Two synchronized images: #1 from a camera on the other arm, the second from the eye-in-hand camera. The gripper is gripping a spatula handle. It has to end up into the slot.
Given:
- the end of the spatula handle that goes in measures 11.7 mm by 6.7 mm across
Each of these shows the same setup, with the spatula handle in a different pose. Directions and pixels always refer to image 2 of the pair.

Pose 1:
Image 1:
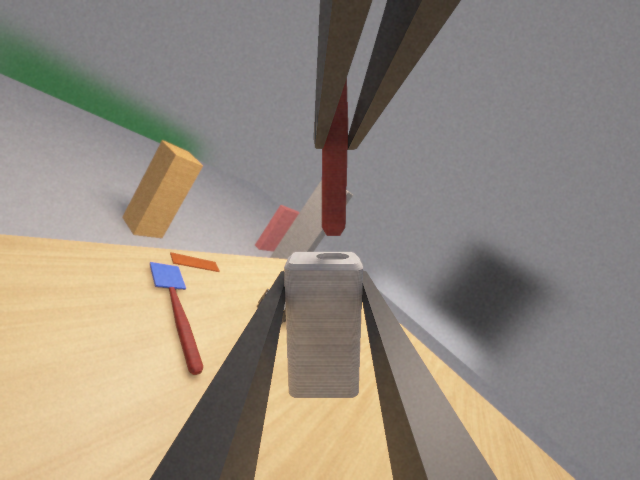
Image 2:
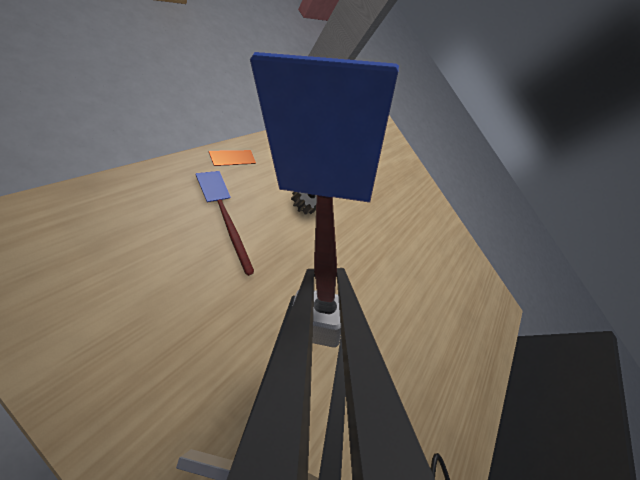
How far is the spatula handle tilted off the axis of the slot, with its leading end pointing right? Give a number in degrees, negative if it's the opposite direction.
0

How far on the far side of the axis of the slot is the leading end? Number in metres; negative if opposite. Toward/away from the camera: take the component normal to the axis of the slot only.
0.0014
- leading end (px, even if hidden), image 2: (325, 298)
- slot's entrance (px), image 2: (325, 305)

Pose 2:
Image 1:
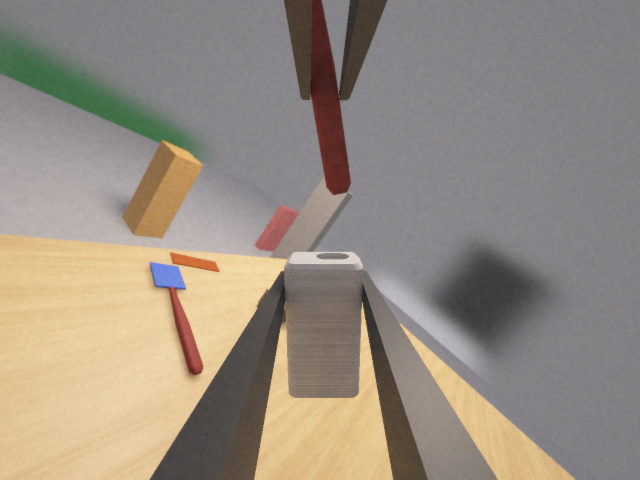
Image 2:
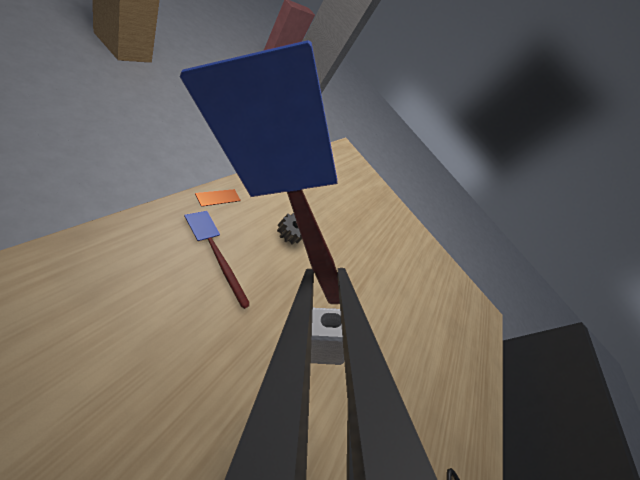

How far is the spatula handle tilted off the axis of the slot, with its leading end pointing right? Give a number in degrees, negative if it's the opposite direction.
10

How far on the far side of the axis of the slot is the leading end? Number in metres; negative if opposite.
0.0008
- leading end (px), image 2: (337, 301)
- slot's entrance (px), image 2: (331, 320)

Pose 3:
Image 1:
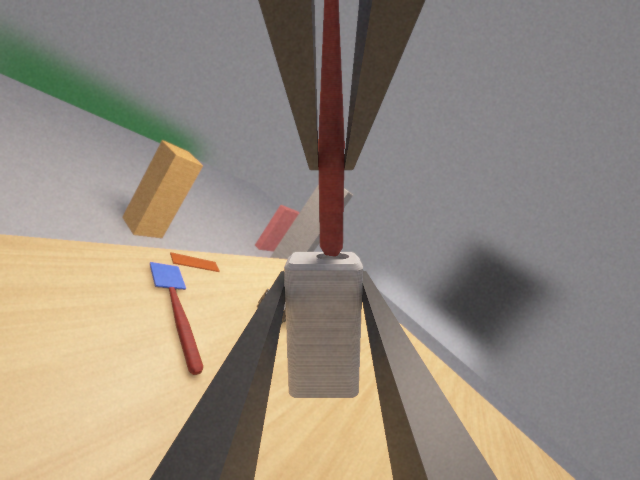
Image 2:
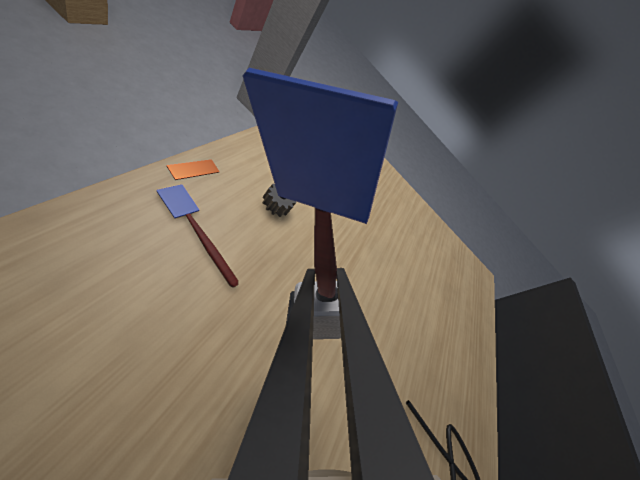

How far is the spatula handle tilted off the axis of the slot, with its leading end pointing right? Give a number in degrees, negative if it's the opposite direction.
0

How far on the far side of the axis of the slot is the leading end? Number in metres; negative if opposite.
0.0000
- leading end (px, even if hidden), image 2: (326, 293)
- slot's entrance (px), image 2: (327, 293)

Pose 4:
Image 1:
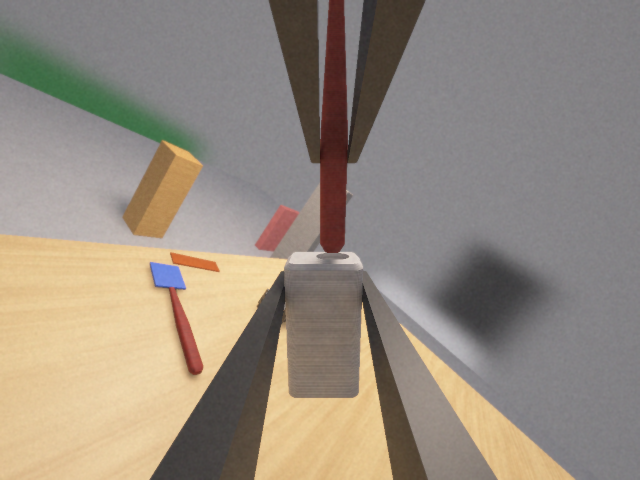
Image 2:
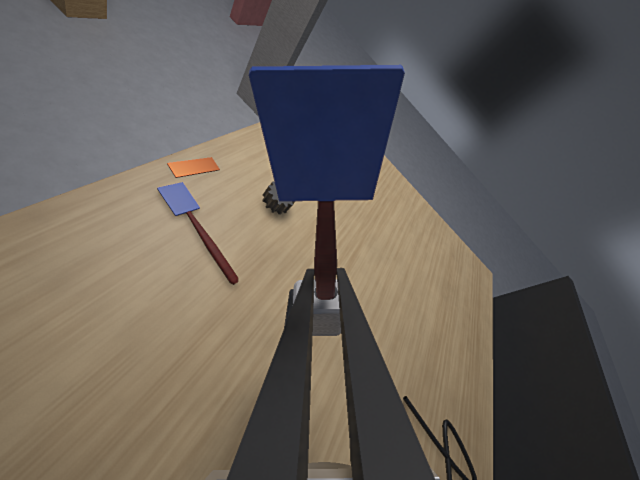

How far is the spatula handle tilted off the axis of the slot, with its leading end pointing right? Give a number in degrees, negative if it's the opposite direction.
0

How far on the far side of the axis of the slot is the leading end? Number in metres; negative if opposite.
-0.0047
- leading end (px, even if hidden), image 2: (325, 296)
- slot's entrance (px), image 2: (326, 291)

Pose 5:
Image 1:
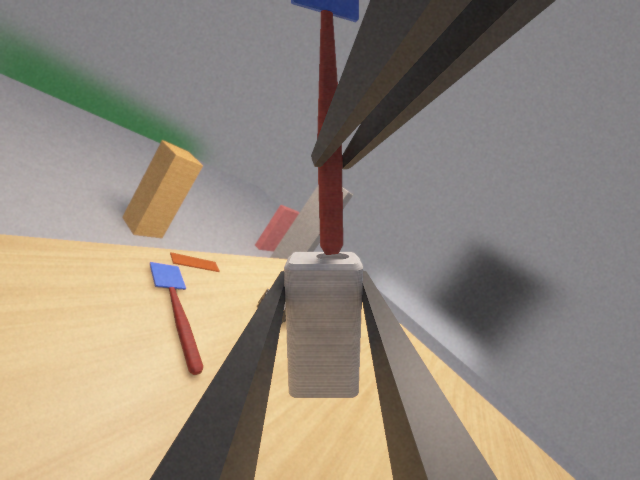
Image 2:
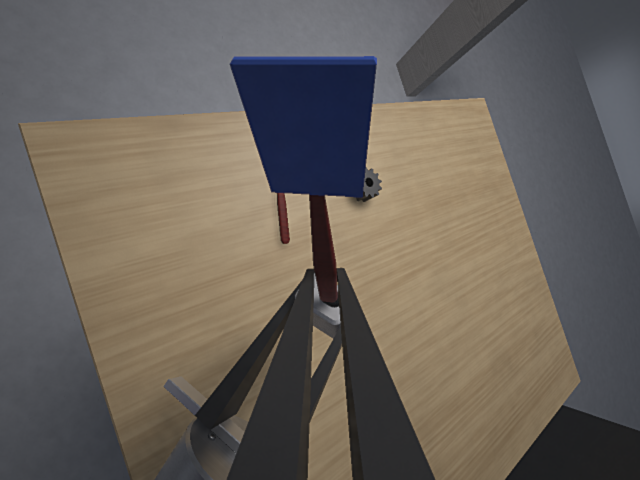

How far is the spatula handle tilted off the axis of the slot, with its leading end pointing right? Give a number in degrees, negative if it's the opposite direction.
-1

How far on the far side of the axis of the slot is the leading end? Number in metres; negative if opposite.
-0.0015
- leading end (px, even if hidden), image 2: (328, 299)
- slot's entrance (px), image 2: (331, 297)

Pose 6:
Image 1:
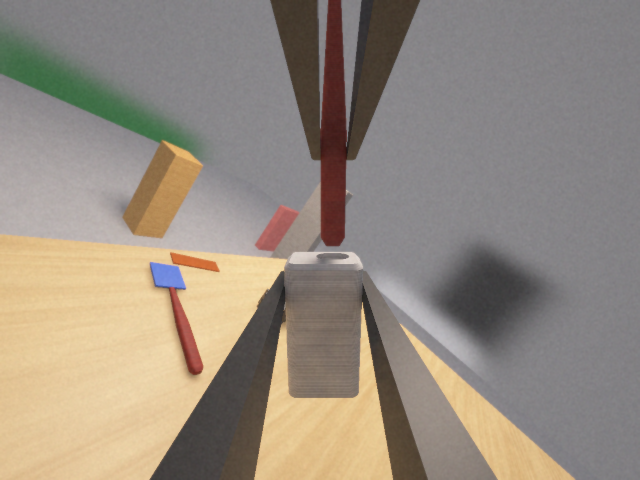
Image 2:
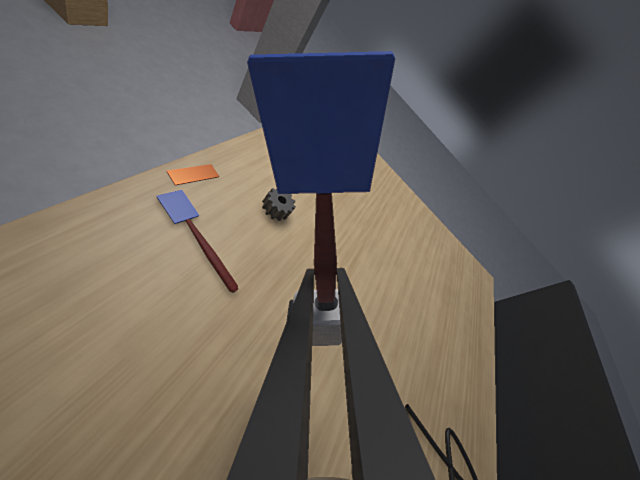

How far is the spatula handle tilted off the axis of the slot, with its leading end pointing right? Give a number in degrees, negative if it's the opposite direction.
0

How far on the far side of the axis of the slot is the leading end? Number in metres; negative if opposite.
0.0000
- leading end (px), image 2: (326, 299)
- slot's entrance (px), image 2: (326, 302)
